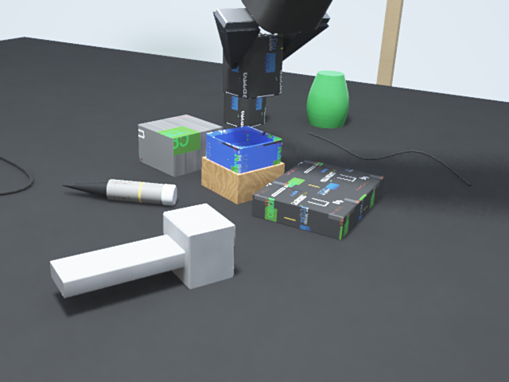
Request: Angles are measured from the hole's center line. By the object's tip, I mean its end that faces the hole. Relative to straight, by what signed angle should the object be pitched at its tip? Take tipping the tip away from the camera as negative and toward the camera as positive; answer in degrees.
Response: -2°

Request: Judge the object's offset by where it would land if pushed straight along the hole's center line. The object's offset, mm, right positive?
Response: 4.9 mm

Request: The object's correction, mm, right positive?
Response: -4.9 mm

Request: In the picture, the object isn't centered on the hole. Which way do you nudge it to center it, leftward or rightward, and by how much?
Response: Leftward, 4.9 mm
